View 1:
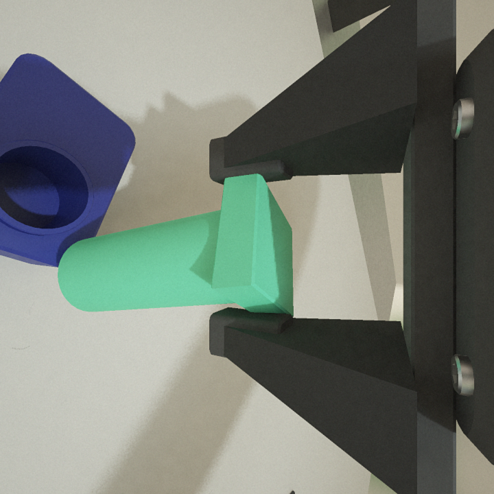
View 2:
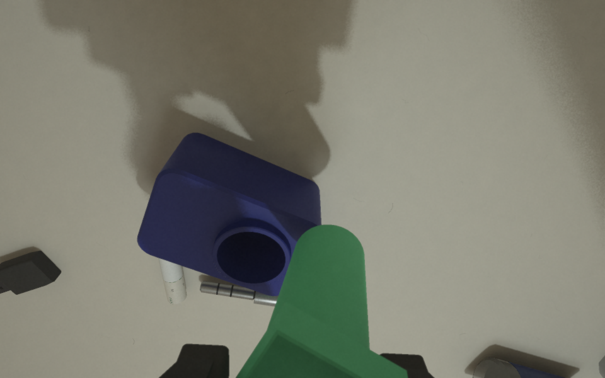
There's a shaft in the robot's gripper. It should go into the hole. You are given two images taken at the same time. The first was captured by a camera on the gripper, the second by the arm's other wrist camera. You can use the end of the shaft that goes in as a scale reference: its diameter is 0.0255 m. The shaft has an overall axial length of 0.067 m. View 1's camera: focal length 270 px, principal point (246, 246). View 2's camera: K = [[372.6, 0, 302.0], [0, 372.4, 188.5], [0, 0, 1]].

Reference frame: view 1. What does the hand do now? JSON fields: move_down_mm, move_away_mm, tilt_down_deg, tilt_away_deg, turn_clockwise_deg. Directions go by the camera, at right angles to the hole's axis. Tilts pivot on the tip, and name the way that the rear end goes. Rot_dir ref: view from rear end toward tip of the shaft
{"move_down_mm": -30.7, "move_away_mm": -7.8, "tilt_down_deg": 6, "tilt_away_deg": -15, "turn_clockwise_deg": 0}
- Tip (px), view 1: (95, 274)
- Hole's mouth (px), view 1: (45, 188)
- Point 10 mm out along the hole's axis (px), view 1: (55, 184)
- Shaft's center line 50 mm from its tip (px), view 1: (220, 257)
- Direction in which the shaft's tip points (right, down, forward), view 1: [-0.91, 0.14, 0.39]
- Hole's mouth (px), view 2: (251, 258)
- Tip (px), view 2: (328, 257)
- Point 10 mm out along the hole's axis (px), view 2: (247, 277)
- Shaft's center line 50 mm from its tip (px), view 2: (315, 356)
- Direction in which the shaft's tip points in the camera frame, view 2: [0.13, -0.29, 0.95]
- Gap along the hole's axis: 9.9 mm
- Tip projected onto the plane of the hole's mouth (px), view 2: (327, 239)
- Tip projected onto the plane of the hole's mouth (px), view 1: (83, 272)
